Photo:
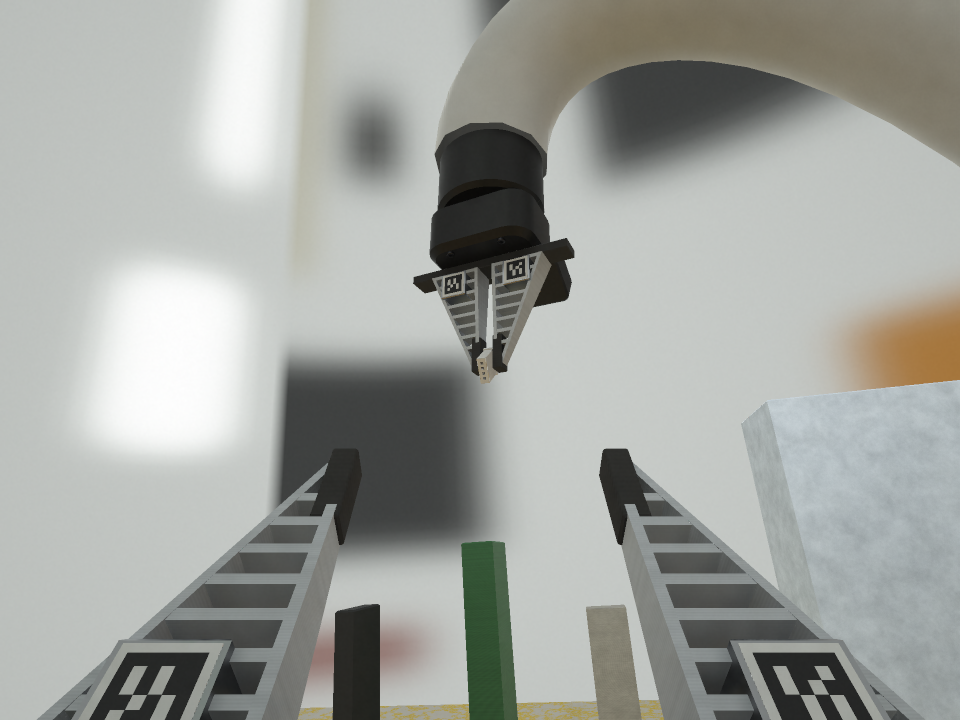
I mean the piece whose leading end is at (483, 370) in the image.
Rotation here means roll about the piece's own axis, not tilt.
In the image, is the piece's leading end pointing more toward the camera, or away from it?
Toward
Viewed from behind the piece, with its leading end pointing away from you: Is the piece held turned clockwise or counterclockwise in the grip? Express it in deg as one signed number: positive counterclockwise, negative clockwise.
6
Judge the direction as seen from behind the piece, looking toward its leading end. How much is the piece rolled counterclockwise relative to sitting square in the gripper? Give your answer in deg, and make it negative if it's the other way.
6
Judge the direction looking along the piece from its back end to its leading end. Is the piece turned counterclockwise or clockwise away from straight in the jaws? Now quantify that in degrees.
Counterclockwise, 6 degrees
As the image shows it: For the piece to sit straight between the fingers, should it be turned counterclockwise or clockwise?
Counterclockwise
